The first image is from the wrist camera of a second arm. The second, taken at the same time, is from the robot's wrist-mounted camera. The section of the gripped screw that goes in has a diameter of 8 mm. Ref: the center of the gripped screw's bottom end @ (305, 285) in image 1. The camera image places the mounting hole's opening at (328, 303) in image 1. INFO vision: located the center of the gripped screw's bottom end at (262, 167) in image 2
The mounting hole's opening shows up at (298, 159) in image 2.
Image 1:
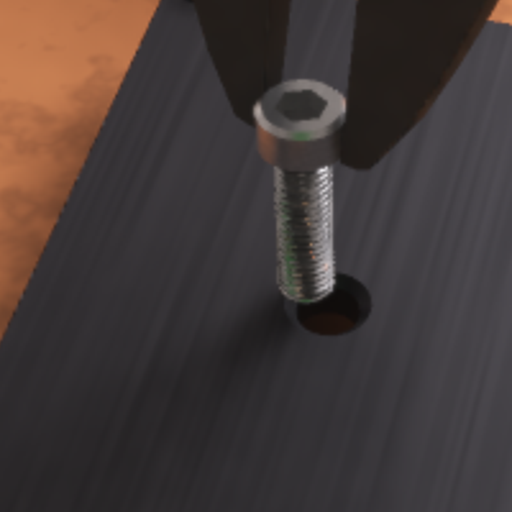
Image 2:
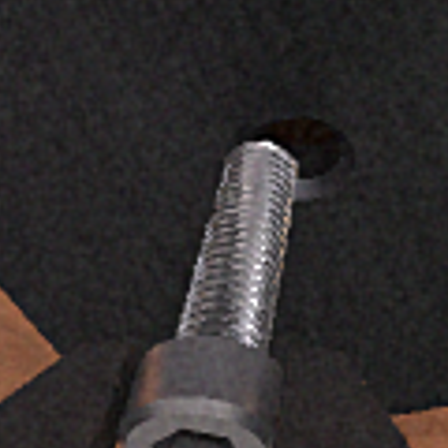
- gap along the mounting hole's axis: 1.6 mm

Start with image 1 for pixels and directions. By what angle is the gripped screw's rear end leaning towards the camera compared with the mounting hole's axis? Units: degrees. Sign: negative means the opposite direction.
-3.3

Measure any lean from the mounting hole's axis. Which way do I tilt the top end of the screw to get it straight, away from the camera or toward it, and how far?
Toward the camera, 3.3 degrees
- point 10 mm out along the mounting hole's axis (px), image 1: (328, 255)

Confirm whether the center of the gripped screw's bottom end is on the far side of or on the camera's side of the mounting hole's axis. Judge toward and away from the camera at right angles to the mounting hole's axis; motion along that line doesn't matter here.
far side

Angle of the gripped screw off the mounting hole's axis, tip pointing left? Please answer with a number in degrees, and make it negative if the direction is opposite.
-0.7

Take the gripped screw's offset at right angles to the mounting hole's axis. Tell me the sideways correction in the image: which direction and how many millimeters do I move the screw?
Right, 3.1 mm
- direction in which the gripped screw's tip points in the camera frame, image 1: [-0.02, 0.72, 0.69]
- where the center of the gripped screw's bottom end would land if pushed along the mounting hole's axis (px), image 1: (306, 292)
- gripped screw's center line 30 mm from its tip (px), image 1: (302, 123)
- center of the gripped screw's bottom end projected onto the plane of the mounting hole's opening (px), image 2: (263, 157)
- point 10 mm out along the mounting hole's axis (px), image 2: (291, 227)
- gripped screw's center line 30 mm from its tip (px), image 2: (205, 417)
